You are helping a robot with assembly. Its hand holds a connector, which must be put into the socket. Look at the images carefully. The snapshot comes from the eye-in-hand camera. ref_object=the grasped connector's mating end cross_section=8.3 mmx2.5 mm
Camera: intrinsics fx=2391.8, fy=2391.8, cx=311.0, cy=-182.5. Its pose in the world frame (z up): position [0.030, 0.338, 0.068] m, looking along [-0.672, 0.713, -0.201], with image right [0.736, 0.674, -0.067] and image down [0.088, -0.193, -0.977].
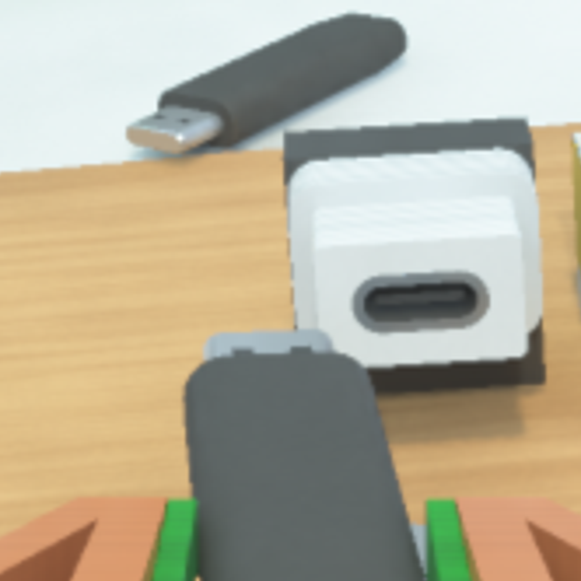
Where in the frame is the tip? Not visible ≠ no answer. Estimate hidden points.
x=268, y=347
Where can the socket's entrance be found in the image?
x=420, y=302
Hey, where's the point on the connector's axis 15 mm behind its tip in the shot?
x=287, y=454
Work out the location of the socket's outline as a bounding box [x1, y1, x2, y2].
[363, 281, 477, 322]
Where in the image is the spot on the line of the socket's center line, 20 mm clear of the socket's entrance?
x=433, y=420
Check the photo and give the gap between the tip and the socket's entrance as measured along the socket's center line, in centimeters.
2.86
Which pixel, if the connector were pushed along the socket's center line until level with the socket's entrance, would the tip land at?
x=274, y=188
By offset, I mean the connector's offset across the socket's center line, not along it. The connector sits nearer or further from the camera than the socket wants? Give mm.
Nearer, 9.5 mm.
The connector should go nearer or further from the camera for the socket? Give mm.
Further, 9.5 mm.
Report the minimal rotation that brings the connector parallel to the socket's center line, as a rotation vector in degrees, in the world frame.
[0, 0, -5]
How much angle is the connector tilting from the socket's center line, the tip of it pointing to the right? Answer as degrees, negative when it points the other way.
-5.3
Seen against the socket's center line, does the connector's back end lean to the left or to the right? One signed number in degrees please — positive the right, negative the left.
5.3
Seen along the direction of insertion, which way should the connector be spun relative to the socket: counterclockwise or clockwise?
It should be spun counterclockwise.
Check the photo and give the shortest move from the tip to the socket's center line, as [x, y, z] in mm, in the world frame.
[7.7, 7.0, -9.8]
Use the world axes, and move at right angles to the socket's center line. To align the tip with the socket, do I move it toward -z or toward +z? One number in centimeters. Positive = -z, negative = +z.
0.98
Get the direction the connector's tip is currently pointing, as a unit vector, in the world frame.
[-0.74, 0.67, 0.00]
